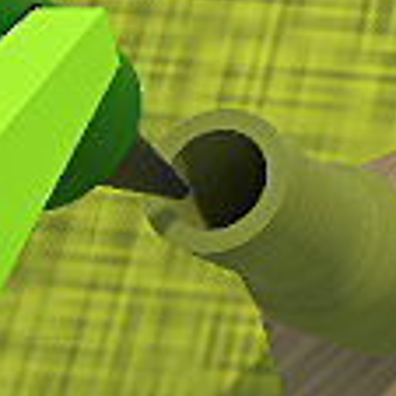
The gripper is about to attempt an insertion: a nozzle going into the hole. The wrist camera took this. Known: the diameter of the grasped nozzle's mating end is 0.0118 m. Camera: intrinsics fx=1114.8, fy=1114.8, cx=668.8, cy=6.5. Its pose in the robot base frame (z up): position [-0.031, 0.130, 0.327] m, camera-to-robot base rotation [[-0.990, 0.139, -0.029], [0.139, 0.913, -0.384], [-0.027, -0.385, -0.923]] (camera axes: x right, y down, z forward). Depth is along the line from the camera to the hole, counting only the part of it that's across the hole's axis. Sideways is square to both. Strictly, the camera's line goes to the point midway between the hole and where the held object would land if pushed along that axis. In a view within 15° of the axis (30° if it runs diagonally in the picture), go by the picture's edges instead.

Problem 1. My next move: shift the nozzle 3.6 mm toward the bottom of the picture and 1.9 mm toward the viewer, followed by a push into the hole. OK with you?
No. That move goes the wrong way. Move the nozzle 3.6 mm toward the top of the picture and 1.9 mm toward the viewer. Then guide it straight in.
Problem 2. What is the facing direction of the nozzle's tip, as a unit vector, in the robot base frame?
[-0.03, 0.02, -1.00]
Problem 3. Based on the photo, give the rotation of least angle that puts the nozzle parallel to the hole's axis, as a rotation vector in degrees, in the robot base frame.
[-1, -2, 0]
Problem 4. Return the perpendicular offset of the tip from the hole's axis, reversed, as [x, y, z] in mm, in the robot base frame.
[-3.7, -1.8, 0.0]
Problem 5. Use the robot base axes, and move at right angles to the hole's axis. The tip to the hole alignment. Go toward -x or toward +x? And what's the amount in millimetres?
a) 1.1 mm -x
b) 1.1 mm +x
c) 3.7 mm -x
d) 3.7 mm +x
c
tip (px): (180, 191)
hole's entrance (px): (215, 179)
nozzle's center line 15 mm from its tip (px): (125, 161)
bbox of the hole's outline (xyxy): [164, 129, 266, 230]
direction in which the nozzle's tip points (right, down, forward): [0.06, 0.40, 0.92]
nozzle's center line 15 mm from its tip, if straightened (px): (128, 163)
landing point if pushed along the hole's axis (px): (188, 195)
